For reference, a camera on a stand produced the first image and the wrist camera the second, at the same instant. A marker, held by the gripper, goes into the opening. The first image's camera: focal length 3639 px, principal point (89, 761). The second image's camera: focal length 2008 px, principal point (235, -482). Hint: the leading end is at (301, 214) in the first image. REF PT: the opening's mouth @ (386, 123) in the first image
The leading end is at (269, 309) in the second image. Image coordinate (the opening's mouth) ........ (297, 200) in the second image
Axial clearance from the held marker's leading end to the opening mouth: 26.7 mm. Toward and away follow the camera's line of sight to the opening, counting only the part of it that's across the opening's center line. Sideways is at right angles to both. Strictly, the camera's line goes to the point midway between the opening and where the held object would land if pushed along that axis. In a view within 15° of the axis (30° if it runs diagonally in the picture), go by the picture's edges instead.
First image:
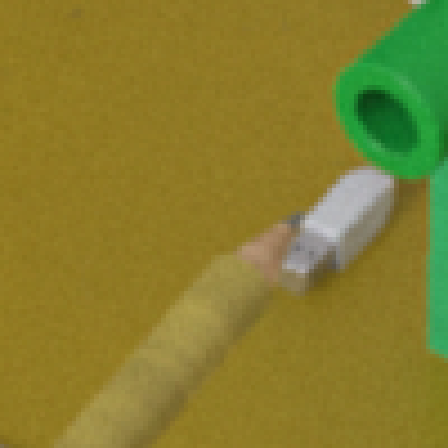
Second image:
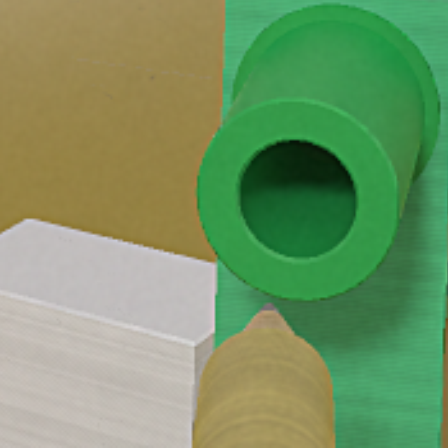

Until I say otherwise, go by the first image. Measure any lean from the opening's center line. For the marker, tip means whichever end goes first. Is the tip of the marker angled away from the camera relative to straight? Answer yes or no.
yes

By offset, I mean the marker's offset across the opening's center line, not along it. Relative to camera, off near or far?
Far

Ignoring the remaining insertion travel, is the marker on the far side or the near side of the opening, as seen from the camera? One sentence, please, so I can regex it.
It is on the far side.

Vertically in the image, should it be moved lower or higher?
Higher

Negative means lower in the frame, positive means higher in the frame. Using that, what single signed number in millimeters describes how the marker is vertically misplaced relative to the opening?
-2 mm
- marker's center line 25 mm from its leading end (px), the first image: (231, 296)
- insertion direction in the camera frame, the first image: [0.64, -0.62, 0.45]
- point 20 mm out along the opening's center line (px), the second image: (270, 264)
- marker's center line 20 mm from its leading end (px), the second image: (266, 387)
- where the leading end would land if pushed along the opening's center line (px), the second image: (304, 219)
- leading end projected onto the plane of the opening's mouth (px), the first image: (390, 134)

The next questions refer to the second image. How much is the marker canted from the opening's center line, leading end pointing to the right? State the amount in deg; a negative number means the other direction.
-7.1

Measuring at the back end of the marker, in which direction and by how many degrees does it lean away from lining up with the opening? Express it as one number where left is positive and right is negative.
-7.1°
